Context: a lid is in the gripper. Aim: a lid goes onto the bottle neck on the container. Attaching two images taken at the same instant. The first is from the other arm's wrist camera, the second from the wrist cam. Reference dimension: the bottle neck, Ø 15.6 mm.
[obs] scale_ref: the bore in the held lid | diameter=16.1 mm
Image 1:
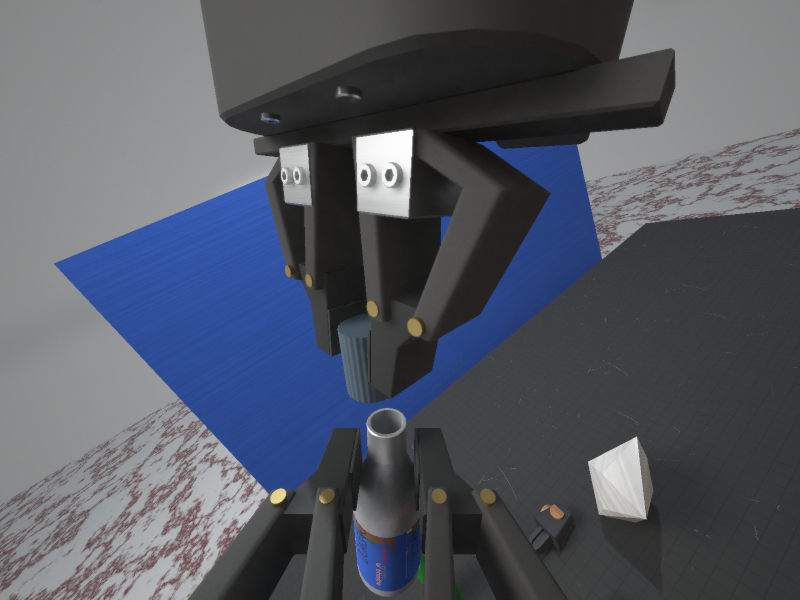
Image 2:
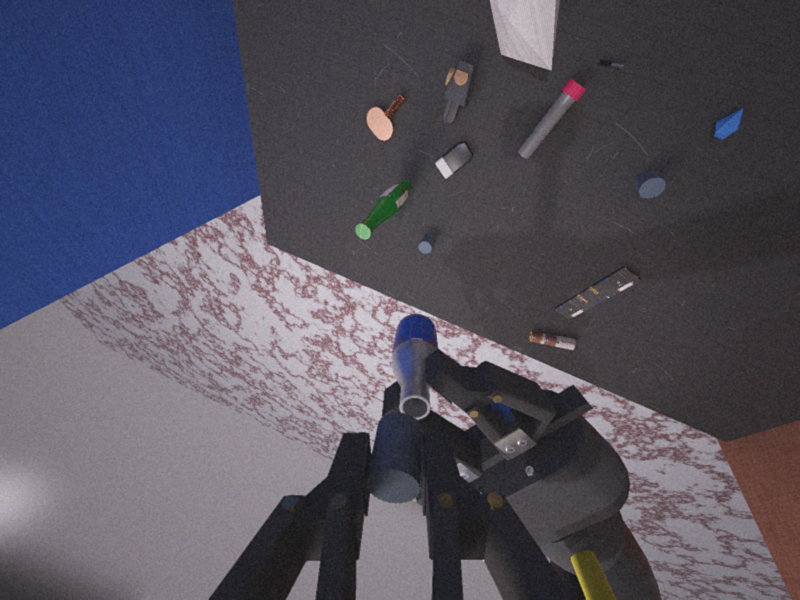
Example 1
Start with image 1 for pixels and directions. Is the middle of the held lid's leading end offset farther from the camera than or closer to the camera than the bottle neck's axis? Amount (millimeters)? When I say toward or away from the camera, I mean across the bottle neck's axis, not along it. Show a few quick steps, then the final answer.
Image 1: leading end at (373, 385), bottle neck at (386, 421)
Image 2: leading end at (399, 428), bottle neck at (415, 407)
Let g be the gap along the axis, d the offset away from image 1's camera, and s the offset to the right in image 1
s ≈ -4.6 mm
In image 1 it looks 13.2 mm out along the axis: 0.73 g + 0.68 d + 0.02 s = 13.2
In image 2 it looks 9.1 mm out along the axis: 0.68 g - 0.48 d - 0.55 s = 9.1
Solving: g = 13.3 mm, d = 5.2 mm
Final answer: Farther, 5.2 mm
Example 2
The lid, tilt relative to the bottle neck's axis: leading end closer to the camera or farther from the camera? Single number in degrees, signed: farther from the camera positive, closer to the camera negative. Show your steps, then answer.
Leading end at (373, 385)
20 mm back along its center line: (368, 339)
If it were straight, that would be at (372, 339)
The difference has a component of 0.4 px closer to the camera
At about 1.26 px/mm, that's 0.4 / 1.26 = 0.3 mm
Its rear end leans asin(0.3 / 20) = 1° that way, so its leading end points farther from the camera
Final answer: 1
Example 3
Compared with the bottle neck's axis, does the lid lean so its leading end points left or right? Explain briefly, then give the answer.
Leading end at (373, 385)
20 mm back along its center line: (368, 339)
If it were straight, that would be at (372, 339)
The difference has a component of 3.7 px left
At about 2.74 px/mm, that's 3.7 / 2.74 = 1.4 mm
Its rear end leans asin(1.4 / 20) = 4° that way, so its leading end points right
Final answer: Right
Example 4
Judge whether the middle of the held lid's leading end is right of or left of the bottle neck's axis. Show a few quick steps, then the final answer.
Leading end at (373, 385), bottle neck at (386, 421)
Gap along the axis ≈ 13.3 mm
Pushed straight on, it lands at (374, 412)
Its miss has a component of 11.6 px left
Scale that way ≈ 2.51 px/mm
Offset = 11.6 / 2.51 = 4.6 mm
Final answer: Left
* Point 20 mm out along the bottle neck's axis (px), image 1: (385, 377)
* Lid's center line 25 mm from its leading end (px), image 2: (393, 483)
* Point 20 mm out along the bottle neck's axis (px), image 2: (414, 441)
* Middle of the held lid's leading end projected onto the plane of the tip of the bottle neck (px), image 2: (401, 407)
